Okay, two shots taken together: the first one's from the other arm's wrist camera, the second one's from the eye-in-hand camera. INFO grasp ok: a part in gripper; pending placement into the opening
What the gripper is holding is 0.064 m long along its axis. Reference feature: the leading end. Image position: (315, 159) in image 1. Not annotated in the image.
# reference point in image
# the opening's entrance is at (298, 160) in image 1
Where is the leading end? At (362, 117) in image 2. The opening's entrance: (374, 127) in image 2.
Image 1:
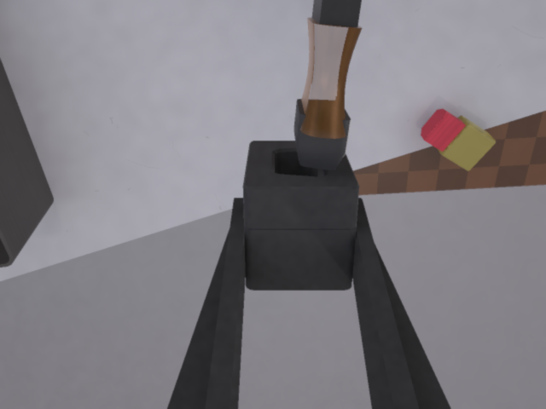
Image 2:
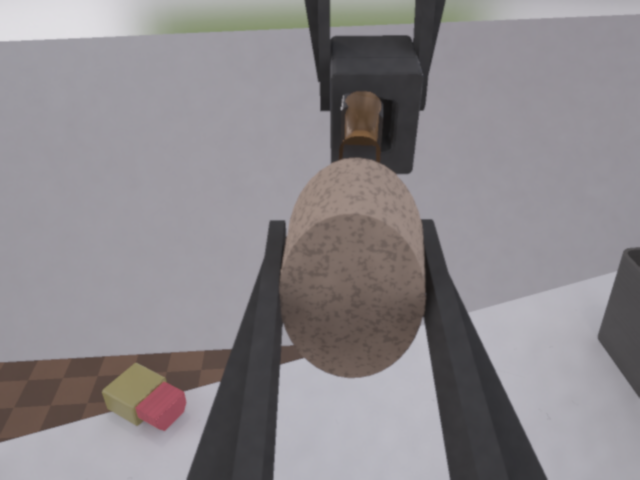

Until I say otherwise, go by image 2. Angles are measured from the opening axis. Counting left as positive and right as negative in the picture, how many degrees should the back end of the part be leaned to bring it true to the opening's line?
-5°
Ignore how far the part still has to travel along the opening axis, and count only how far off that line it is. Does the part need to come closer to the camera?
No.
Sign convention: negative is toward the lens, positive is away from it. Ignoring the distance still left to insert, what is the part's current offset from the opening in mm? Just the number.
-5
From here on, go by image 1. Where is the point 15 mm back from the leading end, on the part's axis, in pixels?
(324, 88)
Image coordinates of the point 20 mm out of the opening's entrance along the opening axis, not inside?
(300, 68)
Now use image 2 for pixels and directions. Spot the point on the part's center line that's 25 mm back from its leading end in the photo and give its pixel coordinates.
(358, 173)
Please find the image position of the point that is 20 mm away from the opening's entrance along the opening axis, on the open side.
(380, 171)
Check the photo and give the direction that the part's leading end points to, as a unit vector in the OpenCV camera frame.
[0.08, -0.65, 0.75]
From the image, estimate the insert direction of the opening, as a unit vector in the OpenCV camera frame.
[0.00, -0.65, 0.76]
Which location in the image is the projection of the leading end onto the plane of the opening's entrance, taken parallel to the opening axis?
(361, 113)
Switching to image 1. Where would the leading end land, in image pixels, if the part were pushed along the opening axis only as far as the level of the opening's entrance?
(315, 167)
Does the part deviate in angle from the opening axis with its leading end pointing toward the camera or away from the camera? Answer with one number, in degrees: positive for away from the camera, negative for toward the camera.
-1
